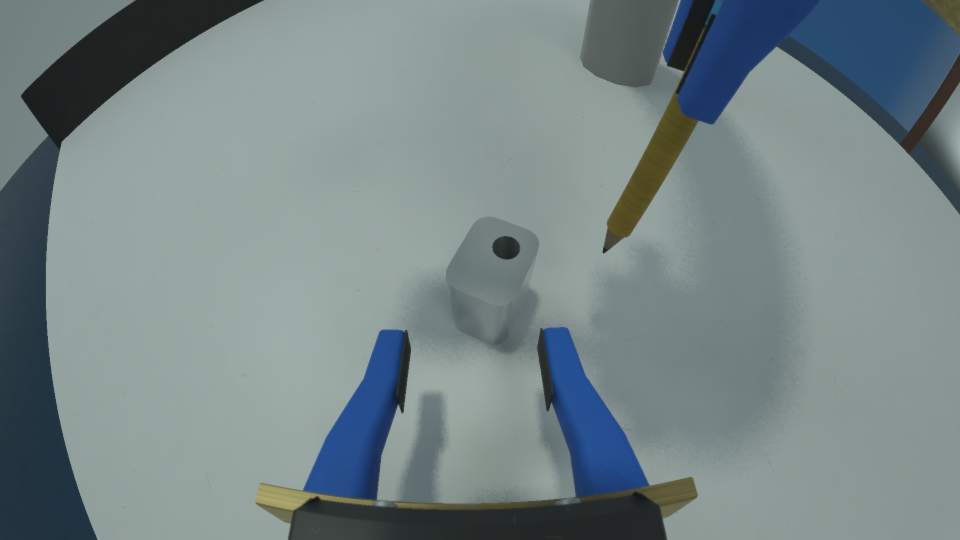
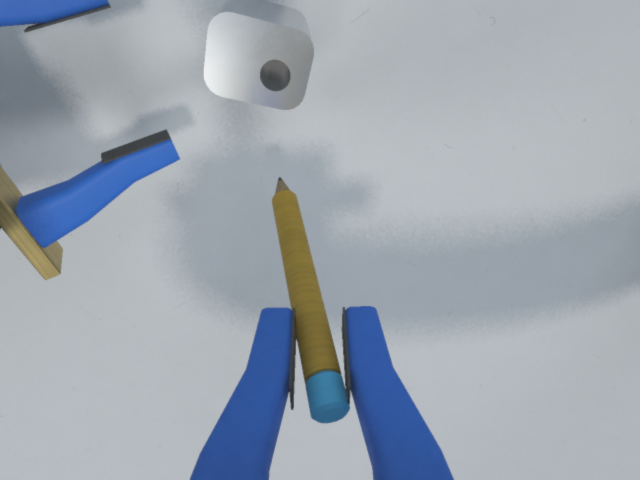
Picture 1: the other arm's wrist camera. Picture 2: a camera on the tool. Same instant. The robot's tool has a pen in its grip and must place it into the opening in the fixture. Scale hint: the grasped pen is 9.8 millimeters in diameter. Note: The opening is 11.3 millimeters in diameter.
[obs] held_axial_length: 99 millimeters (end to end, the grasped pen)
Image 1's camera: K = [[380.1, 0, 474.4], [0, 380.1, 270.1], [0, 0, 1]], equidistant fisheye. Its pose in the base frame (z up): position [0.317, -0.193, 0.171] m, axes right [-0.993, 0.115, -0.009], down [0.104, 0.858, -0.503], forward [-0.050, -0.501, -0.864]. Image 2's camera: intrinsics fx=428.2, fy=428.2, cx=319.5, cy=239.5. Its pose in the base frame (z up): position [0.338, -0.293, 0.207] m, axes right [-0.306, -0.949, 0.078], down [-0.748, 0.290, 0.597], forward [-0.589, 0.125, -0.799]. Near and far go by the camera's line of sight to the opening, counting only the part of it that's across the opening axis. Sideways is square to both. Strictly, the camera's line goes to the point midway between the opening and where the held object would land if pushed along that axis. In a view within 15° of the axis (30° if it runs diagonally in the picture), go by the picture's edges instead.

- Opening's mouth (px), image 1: (506, 247)
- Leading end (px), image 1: (603, 252)
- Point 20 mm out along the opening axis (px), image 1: (509, 216)
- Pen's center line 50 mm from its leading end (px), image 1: (663, 150)
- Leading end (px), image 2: (279, 177)
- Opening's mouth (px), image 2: (275, 75)
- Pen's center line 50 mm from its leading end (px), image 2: (299, 267)
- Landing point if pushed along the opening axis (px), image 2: (279, 168)
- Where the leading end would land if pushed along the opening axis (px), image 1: (597, 264)
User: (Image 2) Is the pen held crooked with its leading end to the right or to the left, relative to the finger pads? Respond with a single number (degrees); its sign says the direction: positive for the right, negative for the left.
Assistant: -10
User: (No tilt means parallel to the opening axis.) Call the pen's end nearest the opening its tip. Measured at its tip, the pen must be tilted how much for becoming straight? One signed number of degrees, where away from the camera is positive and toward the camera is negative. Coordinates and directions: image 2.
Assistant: +7°
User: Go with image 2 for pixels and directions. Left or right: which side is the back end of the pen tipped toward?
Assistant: Right
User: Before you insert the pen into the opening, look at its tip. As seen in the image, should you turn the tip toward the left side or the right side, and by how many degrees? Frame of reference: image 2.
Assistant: The right side, 7 degrees
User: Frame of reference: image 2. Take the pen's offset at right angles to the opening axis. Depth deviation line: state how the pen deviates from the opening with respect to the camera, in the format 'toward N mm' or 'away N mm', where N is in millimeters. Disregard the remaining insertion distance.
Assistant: away 37.6 mm
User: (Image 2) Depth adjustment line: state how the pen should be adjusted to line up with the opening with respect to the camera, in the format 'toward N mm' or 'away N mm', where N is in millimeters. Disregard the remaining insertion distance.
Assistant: toward 37.6 mm
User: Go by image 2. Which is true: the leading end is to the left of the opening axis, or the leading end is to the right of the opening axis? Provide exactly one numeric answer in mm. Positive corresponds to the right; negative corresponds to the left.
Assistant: 1.8
